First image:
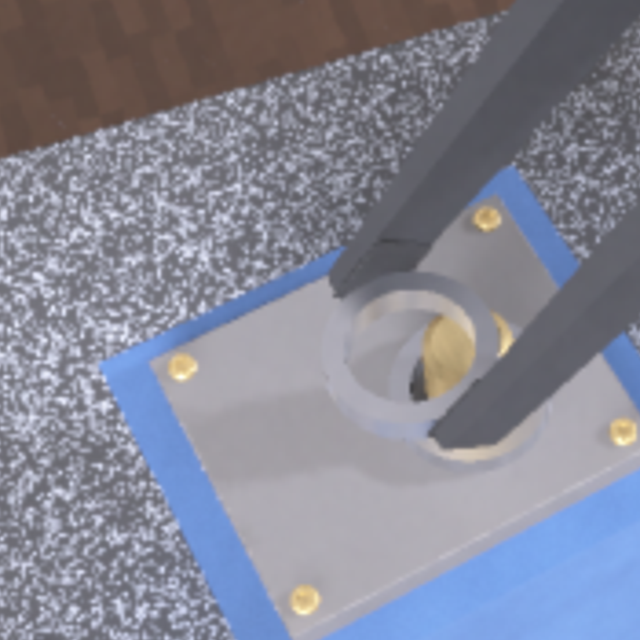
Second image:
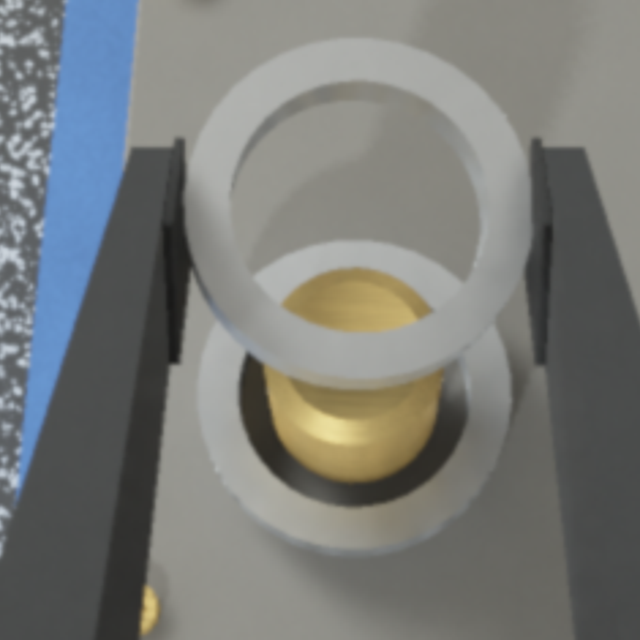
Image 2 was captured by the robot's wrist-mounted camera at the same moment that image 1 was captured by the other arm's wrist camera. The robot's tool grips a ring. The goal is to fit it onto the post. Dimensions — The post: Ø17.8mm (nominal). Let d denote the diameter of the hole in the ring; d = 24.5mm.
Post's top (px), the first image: (467, 340)
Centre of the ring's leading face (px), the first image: (412, 363)
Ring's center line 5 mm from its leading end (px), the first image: (410, 349)
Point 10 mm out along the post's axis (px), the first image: (465, 316)
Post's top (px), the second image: (354, 350)
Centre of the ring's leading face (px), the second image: (354, 221)
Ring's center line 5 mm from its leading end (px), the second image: (358, 209)
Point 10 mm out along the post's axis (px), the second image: (353, 327)
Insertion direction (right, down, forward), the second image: [0.01, 0.27, 0.96]
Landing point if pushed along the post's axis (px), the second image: (354, 230)
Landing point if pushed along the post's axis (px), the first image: (413, 371)

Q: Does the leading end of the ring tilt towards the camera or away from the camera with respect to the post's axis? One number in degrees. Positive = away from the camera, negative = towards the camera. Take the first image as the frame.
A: -4.7

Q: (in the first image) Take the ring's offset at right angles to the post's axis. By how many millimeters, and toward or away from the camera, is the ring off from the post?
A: 5.3 mm toward the camera.

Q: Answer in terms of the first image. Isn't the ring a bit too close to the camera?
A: Yes
